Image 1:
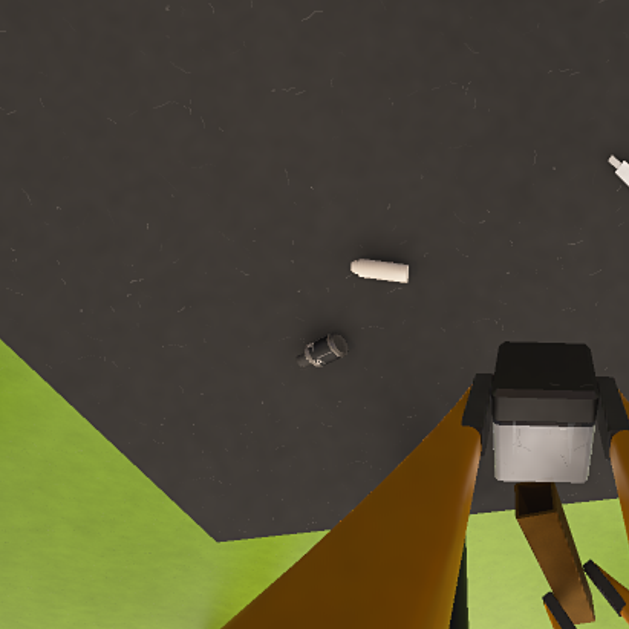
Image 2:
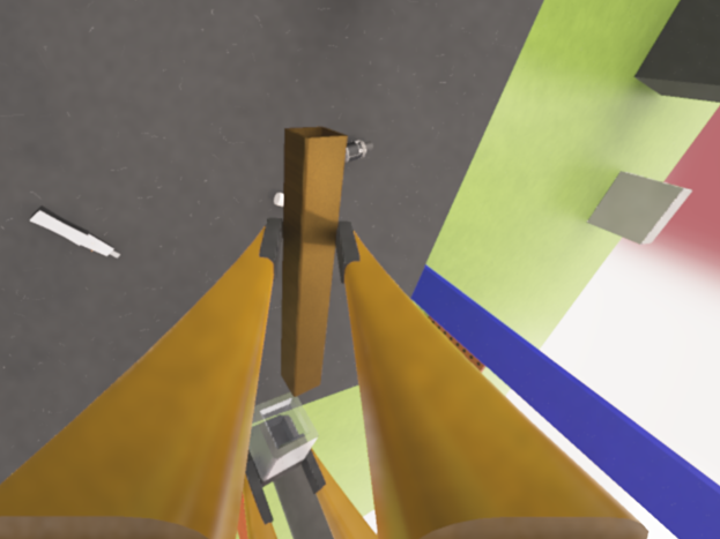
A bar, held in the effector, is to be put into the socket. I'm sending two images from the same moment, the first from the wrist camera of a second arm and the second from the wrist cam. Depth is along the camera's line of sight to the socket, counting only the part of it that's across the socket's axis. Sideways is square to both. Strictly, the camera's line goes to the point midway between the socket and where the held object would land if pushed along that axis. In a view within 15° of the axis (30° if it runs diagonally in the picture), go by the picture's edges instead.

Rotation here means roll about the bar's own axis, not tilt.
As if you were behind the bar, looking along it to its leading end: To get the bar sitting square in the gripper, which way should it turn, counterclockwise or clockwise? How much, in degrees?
clockwise, 30°
